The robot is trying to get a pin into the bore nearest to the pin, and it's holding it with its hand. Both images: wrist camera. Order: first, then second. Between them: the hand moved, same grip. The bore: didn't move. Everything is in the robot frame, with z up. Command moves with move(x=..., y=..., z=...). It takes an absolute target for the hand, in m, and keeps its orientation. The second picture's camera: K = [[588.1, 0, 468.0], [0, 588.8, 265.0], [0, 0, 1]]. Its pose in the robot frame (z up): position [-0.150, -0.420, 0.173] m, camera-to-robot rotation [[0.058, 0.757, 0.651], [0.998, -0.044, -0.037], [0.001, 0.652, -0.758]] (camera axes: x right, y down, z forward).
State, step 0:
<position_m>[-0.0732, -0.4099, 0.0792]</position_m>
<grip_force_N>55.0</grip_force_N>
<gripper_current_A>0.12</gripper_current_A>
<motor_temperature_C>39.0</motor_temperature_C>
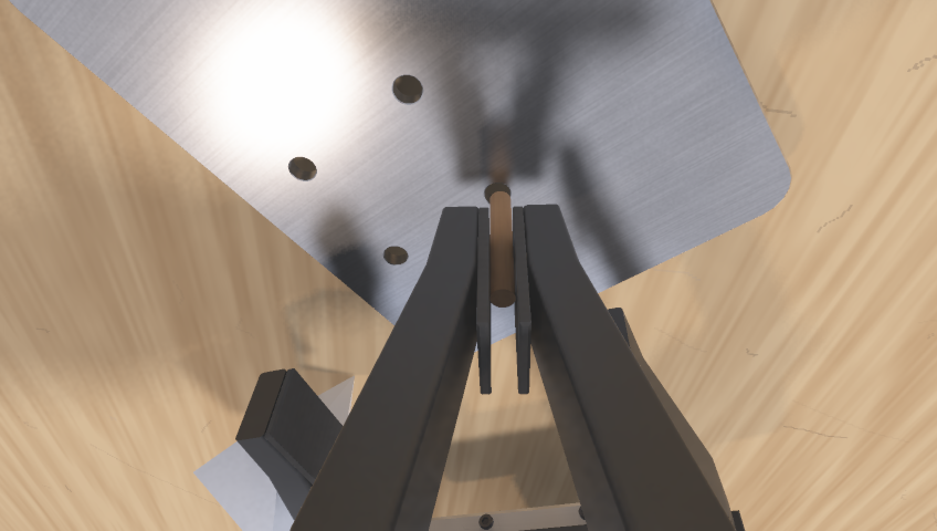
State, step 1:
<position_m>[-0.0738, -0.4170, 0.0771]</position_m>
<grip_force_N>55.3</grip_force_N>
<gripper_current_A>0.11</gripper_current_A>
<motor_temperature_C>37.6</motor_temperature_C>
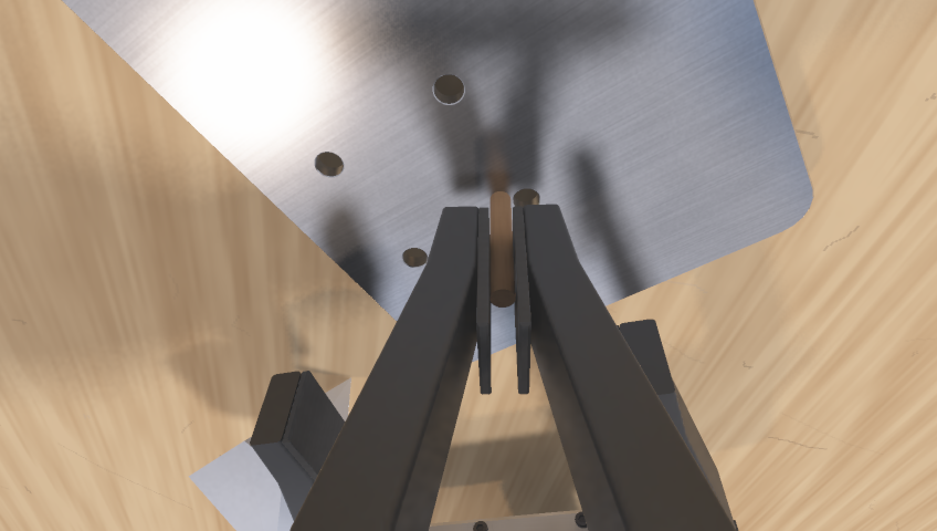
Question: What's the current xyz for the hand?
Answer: [-0.0738, -0.4170, 0.0771]

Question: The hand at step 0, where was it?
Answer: [-0.0732, -0.4099, 0.0792]

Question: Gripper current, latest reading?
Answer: 0.11 A
